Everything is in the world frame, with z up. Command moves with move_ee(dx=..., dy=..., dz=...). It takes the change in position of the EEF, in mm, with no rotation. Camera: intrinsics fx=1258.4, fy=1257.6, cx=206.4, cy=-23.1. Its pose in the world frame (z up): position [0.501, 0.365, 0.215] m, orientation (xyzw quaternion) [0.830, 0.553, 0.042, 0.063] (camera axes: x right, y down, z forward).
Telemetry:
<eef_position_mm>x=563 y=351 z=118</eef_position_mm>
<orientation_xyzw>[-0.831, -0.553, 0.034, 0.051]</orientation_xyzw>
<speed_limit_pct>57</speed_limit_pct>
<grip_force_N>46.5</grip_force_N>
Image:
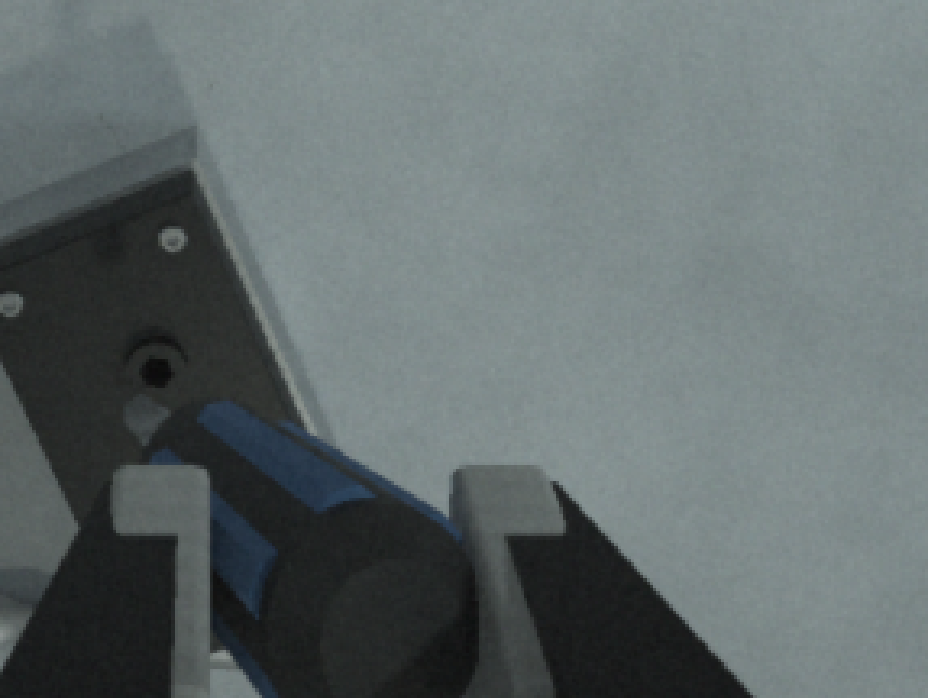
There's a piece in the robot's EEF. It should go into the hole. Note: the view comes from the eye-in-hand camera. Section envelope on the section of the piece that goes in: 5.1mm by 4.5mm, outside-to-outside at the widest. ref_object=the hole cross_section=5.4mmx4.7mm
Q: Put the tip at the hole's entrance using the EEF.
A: move_ee(dx=4, dy=0, dz=-19)

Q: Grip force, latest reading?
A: 46.5 N

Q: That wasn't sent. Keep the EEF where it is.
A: move_ee(dx=0, dy=0, dz=0)
